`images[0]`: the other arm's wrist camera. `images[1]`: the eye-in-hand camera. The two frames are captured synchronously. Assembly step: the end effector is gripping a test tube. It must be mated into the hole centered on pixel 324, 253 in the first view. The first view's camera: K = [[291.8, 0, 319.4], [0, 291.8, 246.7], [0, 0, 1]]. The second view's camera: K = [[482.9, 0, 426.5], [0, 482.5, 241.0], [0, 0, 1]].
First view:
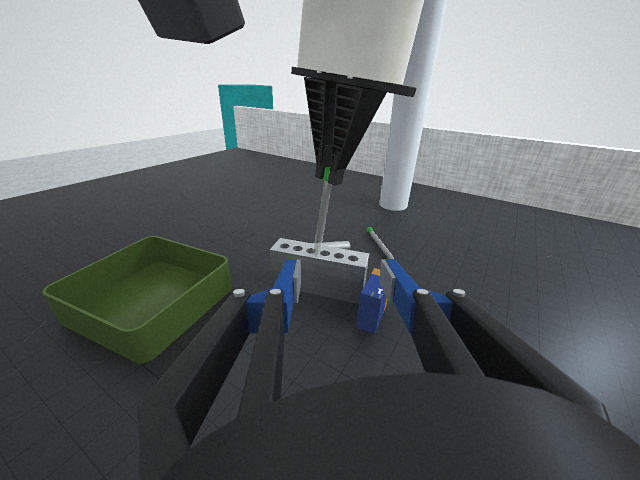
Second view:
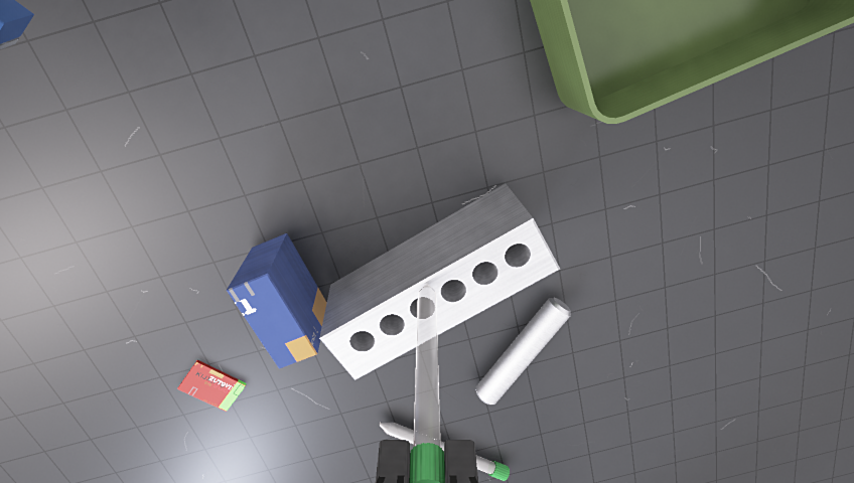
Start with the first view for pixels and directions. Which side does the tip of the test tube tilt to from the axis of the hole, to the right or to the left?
Left
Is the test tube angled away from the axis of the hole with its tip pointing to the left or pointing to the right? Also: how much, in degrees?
Left, 6.4°
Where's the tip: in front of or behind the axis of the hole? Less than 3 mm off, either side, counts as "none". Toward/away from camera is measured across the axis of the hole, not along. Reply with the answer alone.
In front
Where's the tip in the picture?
(316, 255)
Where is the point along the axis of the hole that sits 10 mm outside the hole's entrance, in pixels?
(325, 245)
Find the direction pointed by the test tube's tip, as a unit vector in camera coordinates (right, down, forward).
[-0.14, 0.85, 0.51]
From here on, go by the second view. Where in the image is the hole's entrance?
(422, 308)
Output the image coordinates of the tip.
(427, 285)
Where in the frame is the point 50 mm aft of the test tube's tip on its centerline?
(427, 362)
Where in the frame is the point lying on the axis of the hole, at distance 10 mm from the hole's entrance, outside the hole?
(424, 320)
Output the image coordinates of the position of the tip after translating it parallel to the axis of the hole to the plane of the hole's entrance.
(426, 285)
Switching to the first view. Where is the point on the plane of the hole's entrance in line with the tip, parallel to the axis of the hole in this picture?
(316, 256)
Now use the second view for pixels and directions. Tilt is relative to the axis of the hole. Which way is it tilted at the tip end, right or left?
right
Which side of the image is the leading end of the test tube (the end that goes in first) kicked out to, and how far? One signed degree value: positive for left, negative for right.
-5.2°
